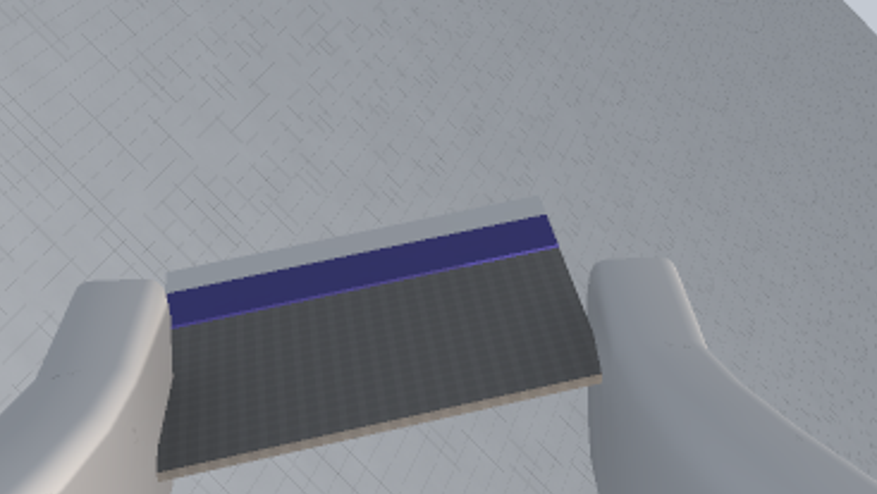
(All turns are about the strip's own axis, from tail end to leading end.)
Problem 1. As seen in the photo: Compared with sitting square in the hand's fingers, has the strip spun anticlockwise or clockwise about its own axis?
anticlockwise

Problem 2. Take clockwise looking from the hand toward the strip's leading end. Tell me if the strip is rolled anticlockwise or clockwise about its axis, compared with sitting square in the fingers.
anticlockwise

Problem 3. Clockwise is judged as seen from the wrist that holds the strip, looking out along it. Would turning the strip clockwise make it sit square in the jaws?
yes
